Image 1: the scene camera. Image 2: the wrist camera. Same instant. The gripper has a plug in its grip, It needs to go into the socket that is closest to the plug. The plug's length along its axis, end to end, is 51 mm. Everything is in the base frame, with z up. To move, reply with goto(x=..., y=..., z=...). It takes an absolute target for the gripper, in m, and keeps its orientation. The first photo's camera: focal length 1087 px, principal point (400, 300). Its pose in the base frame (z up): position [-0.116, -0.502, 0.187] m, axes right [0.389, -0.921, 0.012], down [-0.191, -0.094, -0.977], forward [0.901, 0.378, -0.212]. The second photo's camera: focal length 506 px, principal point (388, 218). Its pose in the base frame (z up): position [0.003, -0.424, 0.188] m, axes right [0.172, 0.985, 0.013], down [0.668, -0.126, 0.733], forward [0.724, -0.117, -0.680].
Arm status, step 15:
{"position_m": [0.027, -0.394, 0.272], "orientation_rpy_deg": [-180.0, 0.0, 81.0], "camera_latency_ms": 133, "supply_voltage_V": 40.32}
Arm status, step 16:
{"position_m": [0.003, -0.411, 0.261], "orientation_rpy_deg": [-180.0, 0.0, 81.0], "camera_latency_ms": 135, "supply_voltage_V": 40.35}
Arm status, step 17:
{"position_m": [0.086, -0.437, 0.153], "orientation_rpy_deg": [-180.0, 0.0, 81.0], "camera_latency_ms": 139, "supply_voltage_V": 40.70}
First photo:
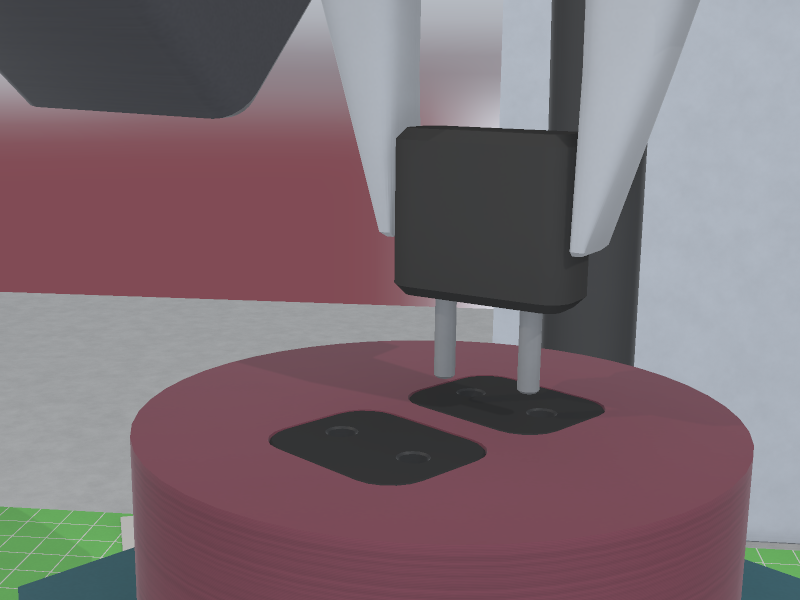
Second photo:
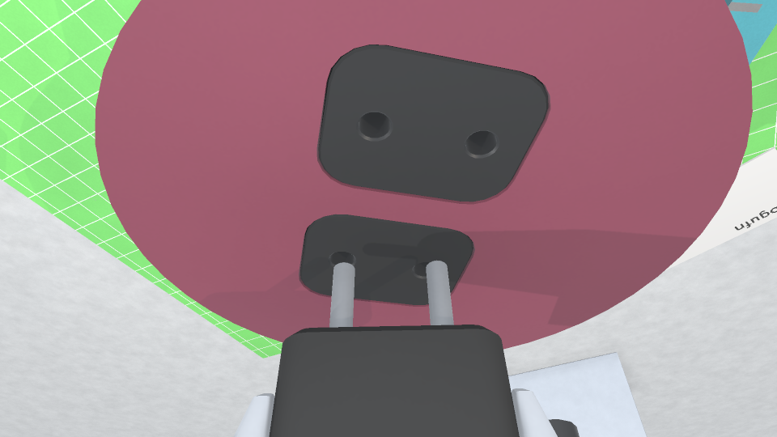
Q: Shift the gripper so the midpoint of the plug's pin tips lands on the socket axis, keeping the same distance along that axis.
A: goto(x=0.092, y=-0.439, z=0.153)
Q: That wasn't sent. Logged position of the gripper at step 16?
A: [0.003, -0.411, 0.261]
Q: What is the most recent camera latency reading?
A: 139 ms
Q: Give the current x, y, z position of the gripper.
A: [0.086, -0.437, 0.153]
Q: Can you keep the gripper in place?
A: goto(x=0.086, y=-0.437, z=0.153)
